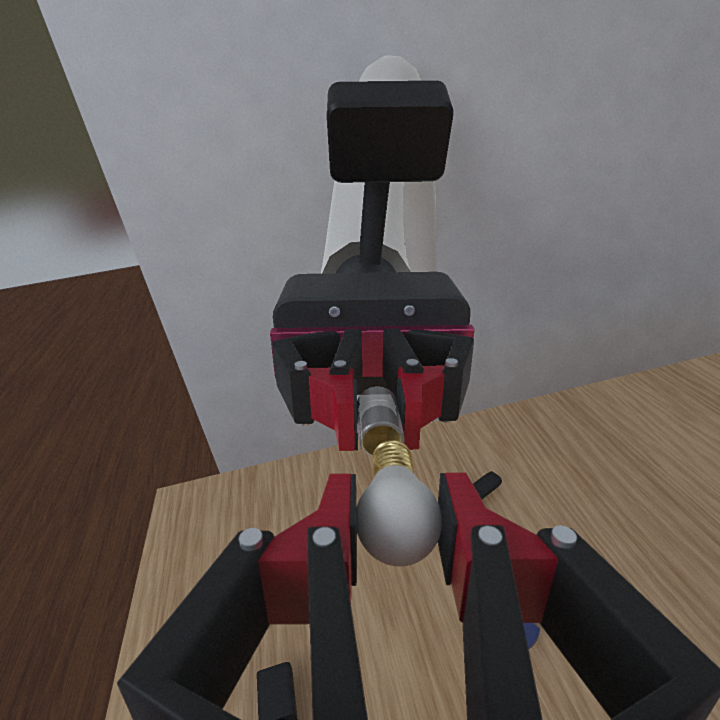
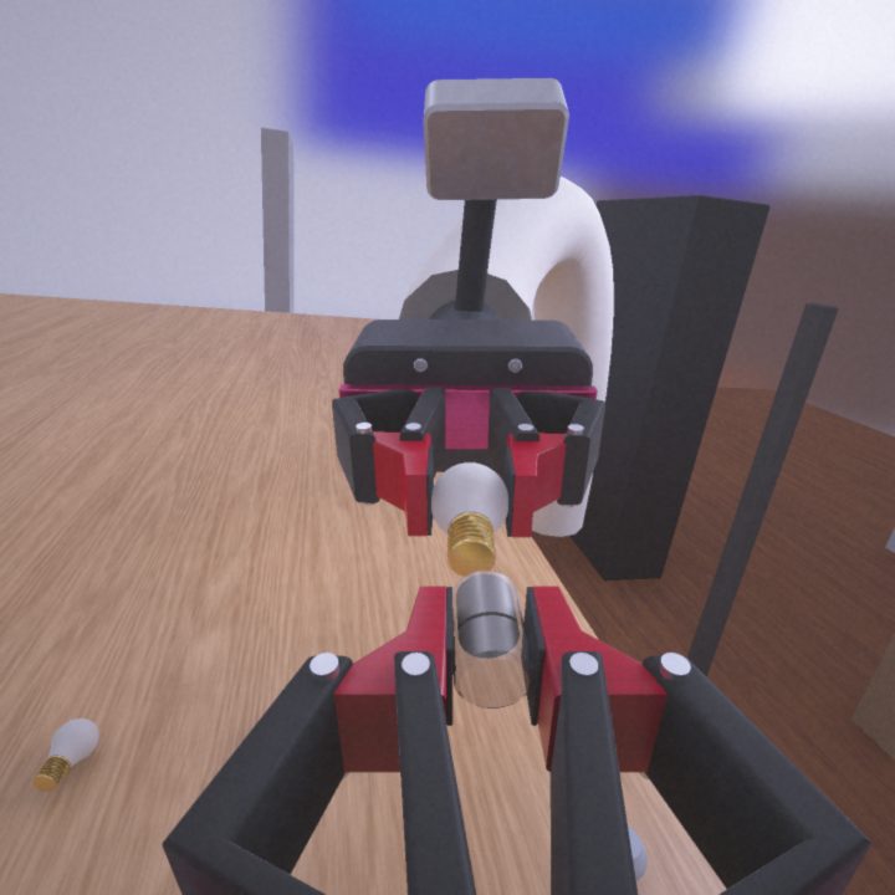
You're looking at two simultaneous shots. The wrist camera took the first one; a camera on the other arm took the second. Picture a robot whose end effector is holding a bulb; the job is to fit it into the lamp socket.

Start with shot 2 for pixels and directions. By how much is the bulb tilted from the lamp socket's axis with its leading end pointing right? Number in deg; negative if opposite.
-2
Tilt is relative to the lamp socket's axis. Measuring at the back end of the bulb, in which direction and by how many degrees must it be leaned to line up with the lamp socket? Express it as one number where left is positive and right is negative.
+2°
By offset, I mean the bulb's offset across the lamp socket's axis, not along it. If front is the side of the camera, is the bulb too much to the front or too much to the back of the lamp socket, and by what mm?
Too much to the front, 2.5 mm.
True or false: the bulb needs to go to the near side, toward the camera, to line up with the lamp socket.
False
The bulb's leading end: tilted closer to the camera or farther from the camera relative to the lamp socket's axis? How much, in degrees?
0°
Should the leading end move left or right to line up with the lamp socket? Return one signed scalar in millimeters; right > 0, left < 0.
2.0
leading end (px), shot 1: (391, 455)
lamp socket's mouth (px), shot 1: (381, 441)
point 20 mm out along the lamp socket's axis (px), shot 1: (387, 483)
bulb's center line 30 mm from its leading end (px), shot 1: (399, 532)
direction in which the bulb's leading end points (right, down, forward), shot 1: [0.00, -0.44, 0.90]
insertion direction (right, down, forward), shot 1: [-0.04, -0.45, 0.89]
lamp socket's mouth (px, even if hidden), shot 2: (484, 596)
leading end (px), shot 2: (471, 560)
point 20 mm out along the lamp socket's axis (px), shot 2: (477, 543)
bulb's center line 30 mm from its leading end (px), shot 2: (469, 493)
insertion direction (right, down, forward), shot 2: [0.02, 0.44, -0.90]
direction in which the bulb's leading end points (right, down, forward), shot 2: [-0.02, 0.45, -0.89]
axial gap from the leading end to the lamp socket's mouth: 10.1 mm
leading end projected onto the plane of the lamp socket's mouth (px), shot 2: (474, 588)
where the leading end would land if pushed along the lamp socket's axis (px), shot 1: (388, 435)
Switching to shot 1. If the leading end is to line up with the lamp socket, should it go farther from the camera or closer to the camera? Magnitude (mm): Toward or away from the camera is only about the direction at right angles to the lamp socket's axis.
farther, 2.0 mm
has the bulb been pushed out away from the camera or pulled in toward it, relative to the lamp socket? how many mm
pulled in toward the camera, 2.0 mm
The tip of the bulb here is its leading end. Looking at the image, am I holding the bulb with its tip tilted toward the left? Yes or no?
No
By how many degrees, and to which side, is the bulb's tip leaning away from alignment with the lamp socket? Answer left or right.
2 degrees, right
